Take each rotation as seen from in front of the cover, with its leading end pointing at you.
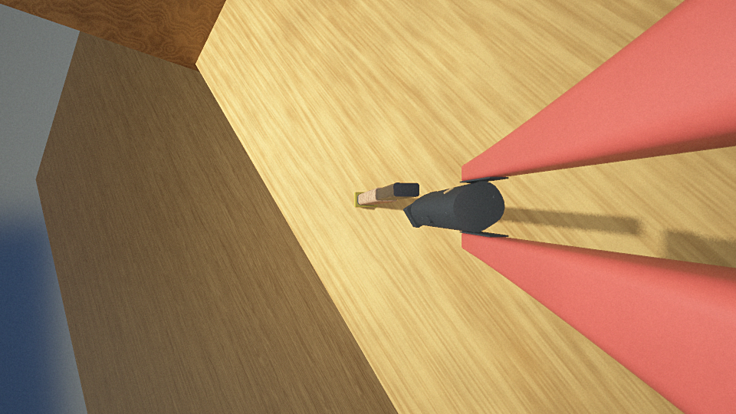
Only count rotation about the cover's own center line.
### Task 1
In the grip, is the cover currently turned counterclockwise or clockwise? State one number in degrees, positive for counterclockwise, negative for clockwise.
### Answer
-30.6
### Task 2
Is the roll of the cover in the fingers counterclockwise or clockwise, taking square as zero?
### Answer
Clockwise
